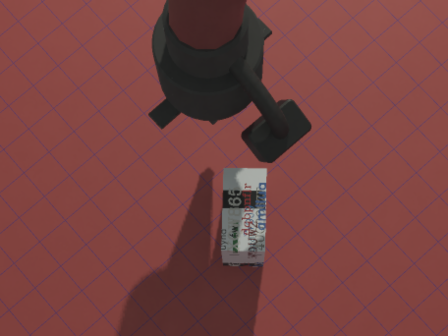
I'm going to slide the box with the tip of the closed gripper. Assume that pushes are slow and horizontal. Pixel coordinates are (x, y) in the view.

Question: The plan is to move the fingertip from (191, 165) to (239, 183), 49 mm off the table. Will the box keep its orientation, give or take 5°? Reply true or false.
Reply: false
